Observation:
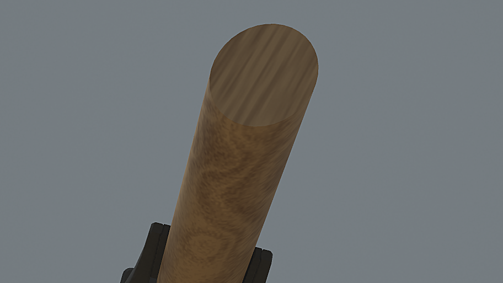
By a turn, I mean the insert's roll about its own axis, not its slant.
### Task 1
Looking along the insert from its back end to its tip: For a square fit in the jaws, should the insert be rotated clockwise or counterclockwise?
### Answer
Clockwise

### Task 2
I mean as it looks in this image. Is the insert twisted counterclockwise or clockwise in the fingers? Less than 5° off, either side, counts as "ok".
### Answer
Clockwise

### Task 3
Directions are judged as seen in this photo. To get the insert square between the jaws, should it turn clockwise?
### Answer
No
